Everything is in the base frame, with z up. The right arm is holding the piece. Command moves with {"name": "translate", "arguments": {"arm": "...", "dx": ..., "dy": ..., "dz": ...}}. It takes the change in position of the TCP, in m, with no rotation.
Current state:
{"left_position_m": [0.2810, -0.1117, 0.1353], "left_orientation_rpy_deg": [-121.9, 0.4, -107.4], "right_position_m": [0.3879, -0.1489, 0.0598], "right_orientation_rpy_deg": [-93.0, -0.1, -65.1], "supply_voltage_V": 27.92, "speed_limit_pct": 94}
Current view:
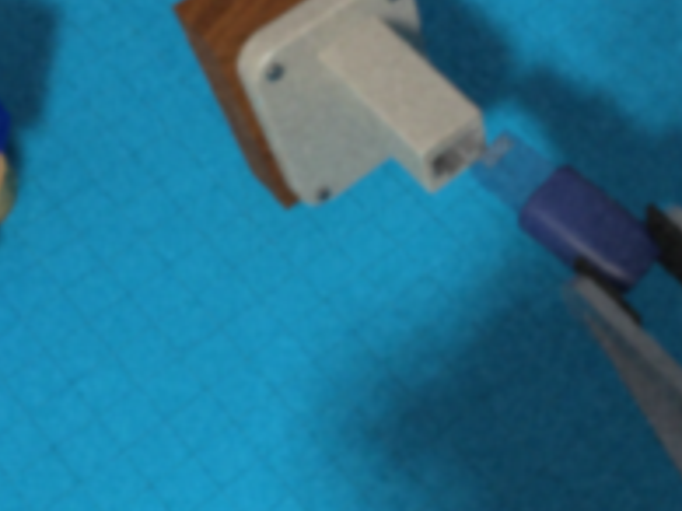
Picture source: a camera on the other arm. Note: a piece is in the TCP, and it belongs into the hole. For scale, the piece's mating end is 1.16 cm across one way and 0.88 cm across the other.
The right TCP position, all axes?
[0.3879, -0.1489, 0.0598]
